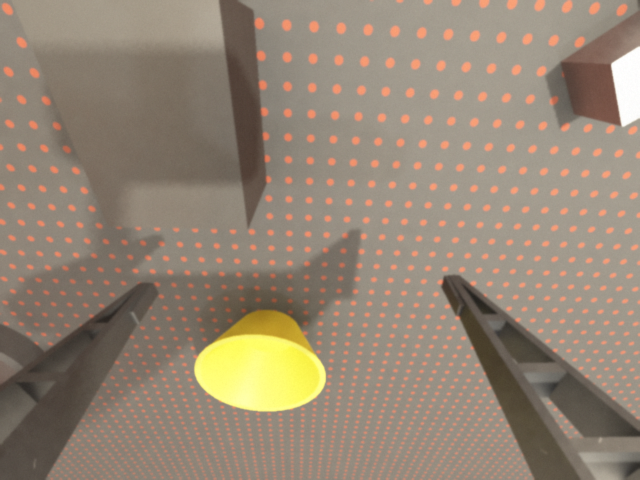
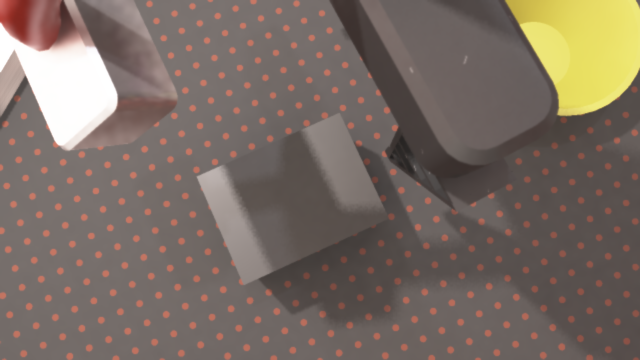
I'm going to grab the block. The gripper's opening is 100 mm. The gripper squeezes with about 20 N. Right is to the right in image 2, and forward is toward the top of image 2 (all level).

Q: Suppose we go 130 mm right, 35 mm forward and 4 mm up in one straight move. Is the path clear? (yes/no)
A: yes
